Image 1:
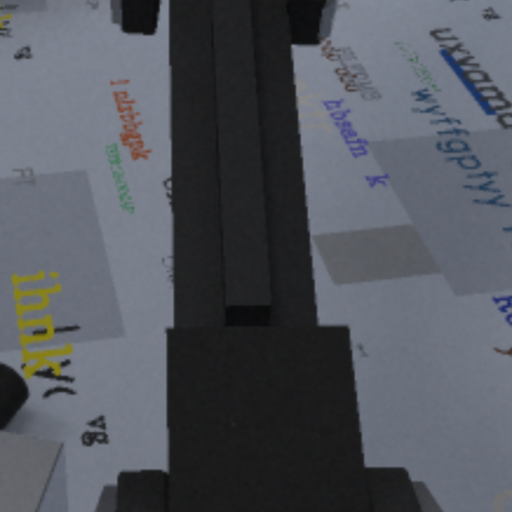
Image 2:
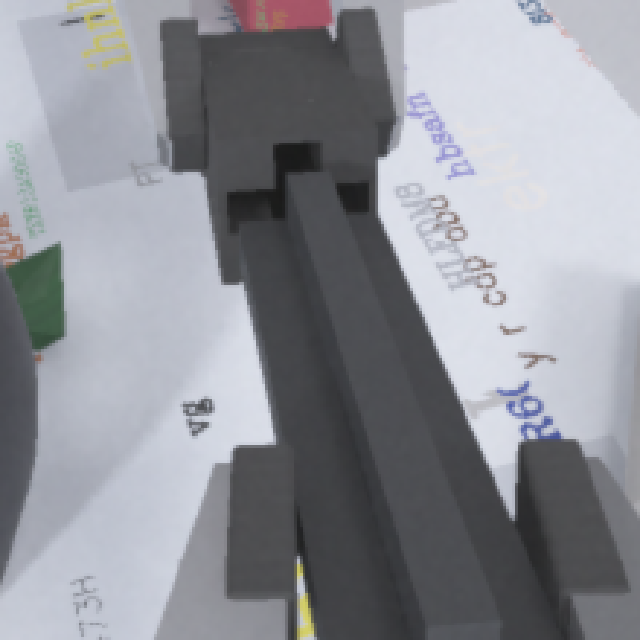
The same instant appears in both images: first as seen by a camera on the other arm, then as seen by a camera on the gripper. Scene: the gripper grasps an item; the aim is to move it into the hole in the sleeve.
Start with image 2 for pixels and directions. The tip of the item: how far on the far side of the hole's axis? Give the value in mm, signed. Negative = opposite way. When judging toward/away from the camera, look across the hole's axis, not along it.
2.1

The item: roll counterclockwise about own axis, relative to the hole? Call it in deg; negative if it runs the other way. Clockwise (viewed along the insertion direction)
0.0

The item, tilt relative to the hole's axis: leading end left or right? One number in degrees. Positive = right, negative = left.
0.0

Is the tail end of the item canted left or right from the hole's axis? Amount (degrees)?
0.0°

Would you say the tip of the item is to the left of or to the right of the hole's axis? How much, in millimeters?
right, 0.1 mm
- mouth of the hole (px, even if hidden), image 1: [252, 366]
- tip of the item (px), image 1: [245, 340]
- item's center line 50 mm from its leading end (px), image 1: [230, 63]
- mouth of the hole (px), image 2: [298, 208]
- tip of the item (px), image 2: [308, 236]
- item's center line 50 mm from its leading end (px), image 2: [374, 447]
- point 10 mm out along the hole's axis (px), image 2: [308, 239]
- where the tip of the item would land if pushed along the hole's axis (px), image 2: [303, 221]
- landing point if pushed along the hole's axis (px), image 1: [247, 373]
